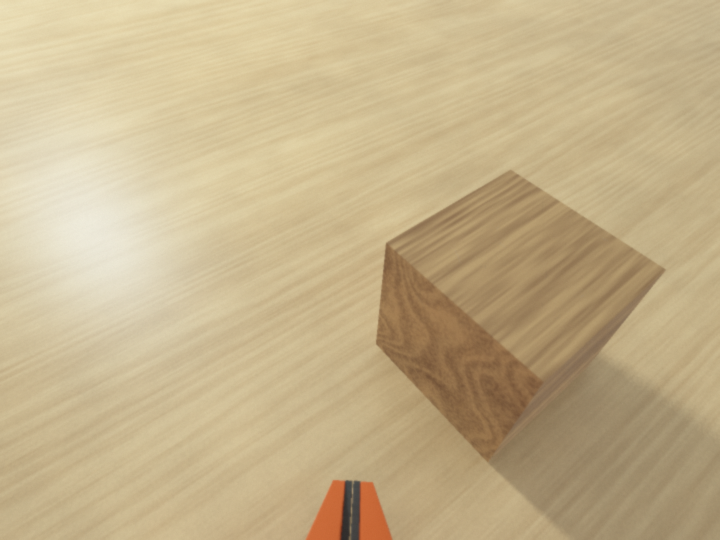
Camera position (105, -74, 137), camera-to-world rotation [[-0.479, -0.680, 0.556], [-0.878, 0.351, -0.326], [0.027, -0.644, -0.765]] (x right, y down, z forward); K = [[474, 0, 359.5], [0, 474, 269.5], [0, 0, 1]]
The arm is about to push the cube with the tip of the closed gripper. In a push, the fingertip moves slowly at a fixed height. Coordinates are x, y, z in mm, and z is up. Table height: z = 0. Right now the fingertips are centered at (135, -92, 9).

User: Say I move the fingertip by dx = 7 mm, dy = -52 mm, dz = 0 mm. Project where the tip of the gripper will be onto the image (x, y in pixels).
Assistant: (495, 380)

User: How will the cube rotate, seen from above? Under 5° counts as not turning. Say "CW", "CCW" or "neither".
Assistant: CCW

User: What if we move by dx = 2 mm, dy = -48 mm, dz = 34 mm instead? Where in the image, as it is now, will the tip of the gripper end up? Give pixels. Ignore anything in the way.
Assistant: (532, 340)
